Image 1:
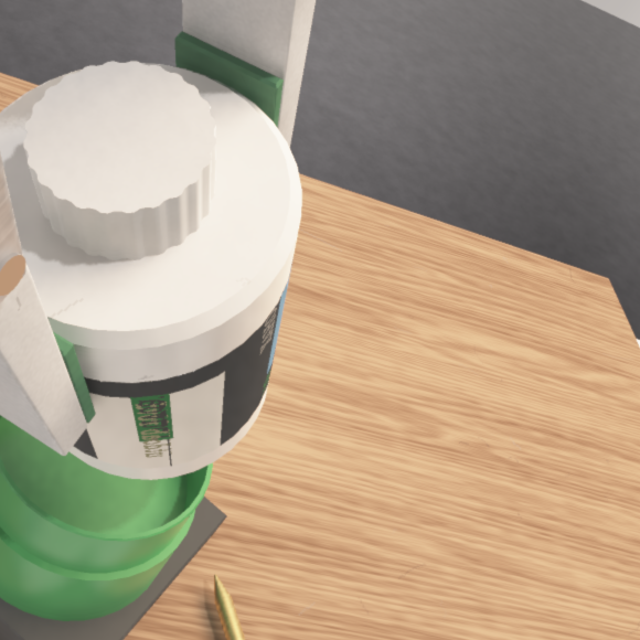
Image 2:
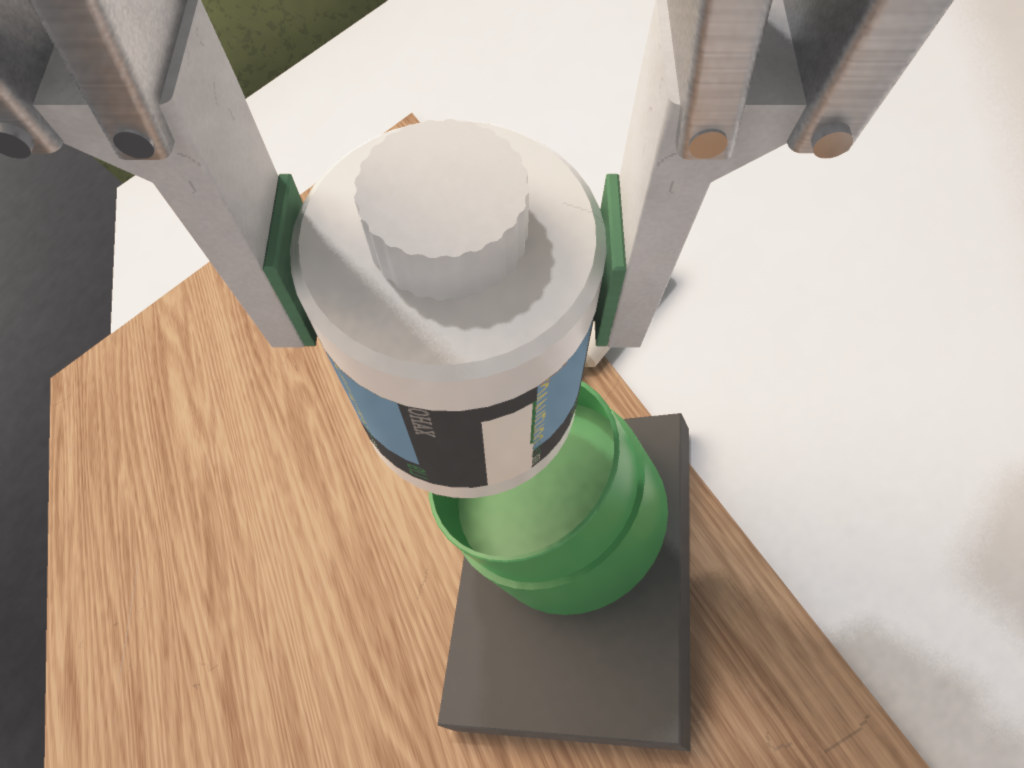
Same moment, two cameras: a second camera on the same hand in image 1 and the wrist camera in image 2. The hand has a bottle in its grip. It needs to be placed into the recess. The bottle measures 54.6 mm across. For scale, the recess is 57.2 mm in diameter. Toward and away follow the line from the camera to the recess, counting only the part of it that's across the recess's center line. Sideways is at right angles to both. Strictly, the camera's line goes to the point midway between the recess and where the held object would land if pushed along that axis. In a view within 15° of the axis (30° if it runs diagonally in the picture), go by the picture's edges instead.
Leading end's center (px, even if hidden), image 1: (152, 368)
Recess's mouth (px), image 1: (106, 435)
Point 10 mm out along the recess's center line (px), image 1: (116, 413)
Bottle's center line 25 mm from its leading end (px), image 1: (145, 319)
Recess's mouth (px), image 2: (518, 459)
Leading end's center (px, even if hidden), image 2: (469, 397)
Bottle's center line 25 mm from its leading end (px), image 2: (463, 352)
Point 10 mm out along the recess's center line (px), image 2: (503, 444)
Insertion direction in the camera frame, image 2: [0.41, 0.51, 0.75]
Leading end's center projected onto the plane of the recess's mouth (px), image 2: (518, 450)
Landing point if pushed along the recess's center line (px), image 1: (115, 441)
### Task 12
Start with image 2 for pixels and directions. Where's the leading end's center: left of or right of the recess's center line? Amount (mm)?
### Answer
2 mm right
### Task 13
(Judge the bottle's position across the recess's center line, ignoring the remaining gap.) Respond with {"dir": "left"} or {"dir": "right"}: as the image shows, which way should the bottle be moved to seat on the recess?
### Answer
{"dir": "left"}
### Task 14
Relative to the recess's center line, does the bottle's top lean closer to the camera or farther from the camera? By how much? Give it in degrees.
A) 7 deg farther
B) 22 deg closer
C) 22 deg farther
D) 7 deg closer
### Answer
B
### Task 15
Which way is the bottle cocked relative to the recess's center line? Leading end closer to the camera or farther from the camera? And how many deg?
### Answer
22 deg farther
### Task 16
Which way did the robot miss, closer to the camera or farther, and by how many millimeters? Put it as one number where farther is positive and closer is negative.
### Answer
+2 mm
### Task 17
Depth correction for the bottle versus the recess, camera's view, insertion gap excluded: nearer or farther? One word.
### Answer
nearer
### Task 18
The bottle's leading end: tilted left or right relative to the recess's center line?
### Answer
Left
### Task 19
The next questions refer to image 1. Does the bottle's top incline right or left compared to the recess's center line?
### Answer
Left
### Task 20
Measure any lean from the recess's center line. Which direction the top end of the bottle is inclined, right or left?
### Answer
It is inclined to the left.
